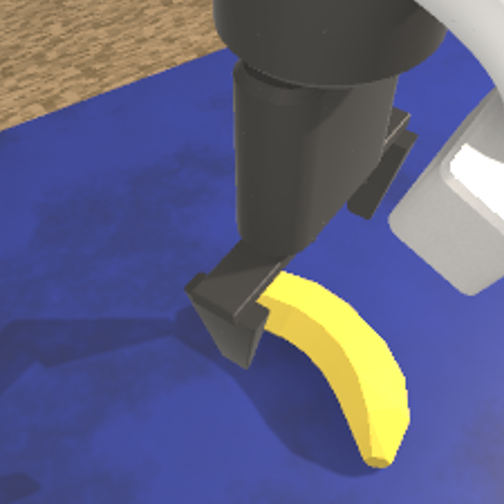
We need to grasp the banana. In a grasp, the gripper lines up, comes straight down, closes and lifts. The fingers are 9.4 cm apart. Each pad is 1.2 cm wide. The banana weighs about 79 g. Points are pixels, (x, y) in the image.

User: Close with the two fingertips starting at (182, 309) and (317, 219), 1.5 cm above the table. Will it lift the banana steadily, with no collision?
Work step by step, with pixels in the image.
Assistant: Way in: clear.
The fingers overlap it by 0.8 cm from their tips.
They meet a corner or a slope.
That's too steep for friction to hold.
Answer: No
